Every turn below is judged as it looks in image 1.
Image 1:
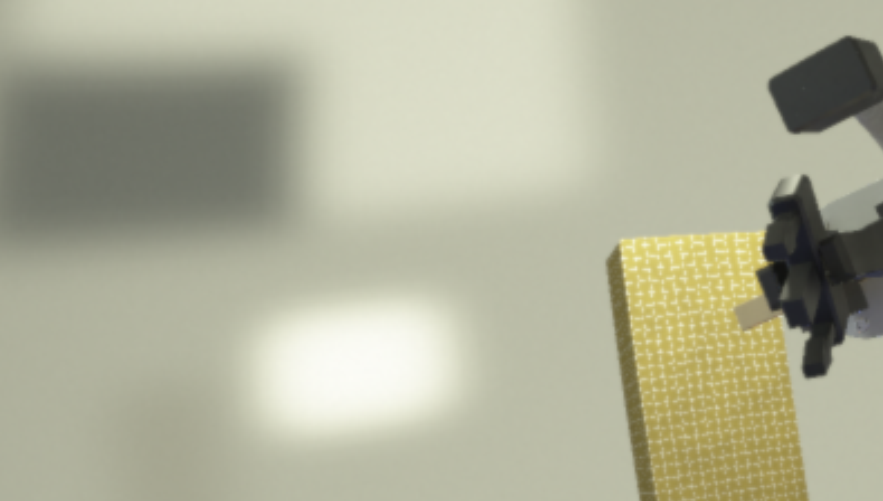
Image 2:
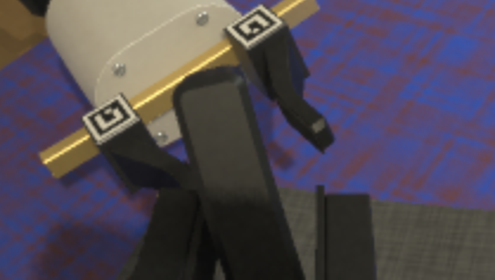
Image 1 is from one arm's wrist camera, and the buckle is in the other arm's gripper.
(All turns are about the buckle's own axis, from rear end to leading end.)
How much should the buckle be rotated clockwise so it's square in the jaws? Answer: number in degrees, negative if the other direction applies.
-15
